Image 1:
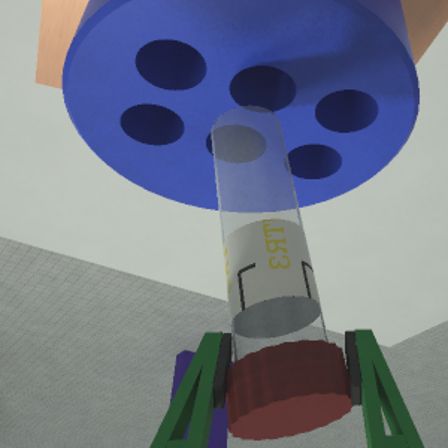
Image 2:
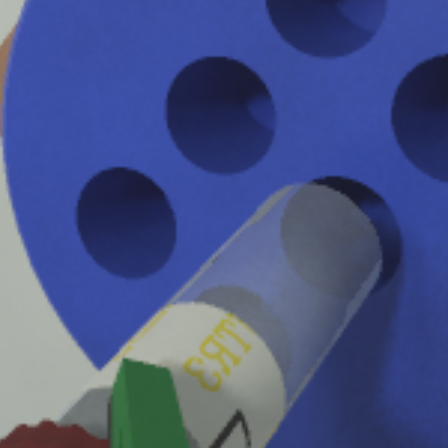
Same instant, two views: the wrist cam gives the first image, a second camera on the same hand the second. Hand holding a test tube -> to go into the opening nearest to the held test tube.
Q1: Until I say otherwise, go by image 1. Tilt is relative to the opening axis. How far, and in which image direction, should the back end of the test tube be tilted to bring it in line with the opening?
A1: 10° to the left

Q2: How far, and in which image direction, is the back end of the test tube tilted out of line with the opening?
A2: 10° to the right

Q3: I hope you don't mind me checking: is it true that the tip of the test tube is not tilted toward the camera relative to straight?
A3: Yes

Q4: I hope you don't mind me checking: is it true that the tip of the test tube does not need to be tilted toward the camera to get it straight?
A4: No

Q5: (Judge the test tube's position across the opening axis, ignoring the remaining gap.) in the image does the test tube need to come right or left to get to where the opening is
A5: right

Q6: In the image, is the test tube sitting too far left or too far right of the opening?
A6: Left

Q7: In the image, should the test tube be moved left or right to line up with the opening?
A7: Right
